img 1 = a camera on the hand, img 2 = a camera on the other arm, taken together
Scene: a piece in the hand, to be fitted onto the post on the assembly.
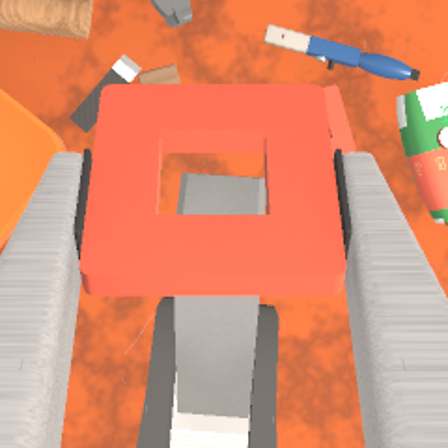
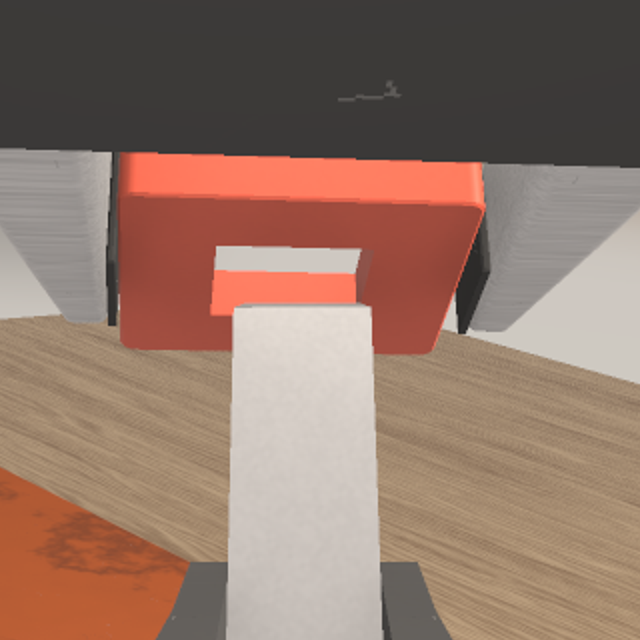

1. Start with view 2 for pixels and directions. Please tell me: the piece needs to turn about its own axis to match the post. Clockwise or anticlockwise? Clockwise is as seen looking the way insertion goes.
clockwise
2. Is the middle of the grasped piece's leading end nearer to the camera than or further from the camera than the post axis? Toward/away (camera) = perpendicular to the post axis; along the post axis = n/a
nearer
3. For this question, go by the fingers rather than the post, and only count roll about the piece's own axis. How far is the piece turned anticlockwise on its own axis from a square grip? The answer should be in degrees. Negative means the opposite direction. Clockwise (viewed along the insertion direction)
0
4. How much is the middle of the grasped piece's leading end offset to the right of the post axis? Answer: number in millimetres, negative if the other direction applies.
-1
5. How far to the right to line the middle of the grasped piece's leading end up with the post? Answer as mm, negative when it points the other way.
+1
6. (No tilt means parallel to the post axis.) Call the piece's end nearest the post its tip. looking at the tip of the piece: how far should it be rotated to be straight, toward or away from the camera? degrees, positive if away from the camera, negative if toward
-3°
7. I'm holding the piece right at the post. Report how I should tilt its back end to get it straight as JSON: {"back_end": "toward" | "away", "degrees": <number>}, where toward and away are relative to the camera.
{"back_end": "away", "degrees": 3}
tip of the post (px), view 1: (221, 203)
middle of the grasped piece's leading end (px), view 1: (212, 193)
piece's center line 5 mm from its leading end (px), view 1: (212, 172)
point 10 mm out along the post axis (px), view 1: (222, 161)
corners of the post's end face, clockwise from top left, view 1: (188, 173), (259, 178), (256, 235), (180, 230)
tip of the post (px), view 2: (301, 329)
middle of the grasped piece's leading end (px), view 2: (289, 283)
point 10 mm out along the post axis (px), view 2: (301, 249)
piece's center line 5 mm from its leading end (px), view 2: (289, 242)
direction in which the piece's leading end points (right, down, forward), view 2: [0.02, 0.83, -0.56]
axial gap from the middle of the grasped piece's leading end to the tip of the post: 5 mm
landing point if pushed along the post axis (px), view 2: (289, 321)
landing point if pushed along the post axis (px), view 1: (212, 212)
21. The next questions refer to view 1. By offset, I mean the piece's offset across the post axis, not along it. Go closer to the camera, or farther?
Farther.
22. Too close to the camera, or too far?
Too close.
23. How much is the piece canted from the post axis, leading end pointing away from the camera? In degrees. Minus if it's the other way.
+2
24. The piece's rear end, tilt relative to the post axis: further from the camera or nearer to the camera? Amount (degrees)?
2 deg nearer
